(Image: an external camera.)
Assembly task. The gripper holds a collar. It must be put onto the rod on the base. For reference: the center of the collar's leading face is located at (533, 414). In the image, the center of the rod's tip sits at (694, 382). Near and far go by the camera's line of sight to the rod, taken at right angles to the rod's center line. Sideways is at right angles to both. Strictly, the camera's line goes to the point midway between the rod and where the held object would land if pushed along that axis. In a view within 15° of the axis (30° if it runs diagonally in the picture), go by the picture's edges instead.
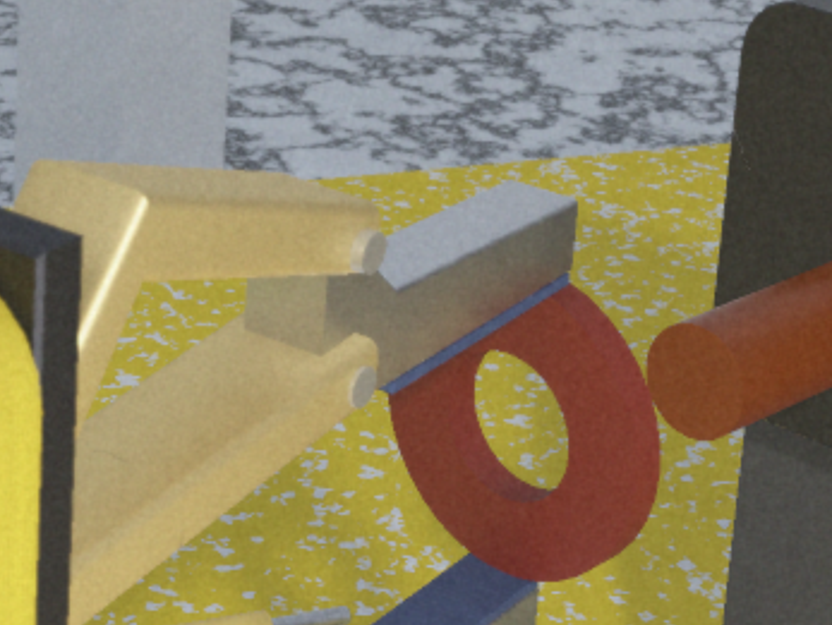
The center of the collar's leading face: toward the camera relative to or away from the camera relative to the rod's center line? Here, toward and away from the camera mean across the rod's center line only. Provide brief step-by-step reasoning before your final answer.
Leading end at (533, 414), rod at (694, 382)
Gap along the axis ≈ 35.1 mm
Pushed straight on, it lands at (708, 342)
Its miss has a component of 28.6 px toward the camera
Scale that way ≈ 5.86 px/mm
Offset = 28.6 / 5.86 = 4.9 mm
=> Toward

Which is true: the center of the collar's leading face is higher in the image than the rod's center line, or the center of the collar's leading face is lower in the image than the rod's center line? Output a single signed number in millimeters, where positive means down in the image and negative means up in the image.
-4.1
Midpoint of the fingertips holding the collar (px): (520, 420)
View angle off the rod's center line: 41 deg
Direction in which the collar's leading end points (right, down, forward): [0.69, -0.23, 0.69]
